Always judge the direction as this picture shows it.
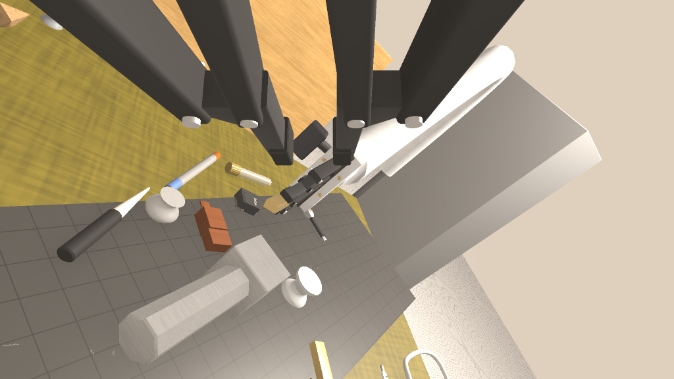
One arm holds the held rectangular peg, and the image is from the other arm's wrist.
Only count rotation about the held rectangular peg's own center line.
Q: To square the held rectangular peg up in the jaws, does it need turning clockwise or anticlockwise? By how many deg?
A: 20 deg clockwise

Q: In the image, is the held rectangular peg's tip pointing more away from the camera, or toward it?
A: toward
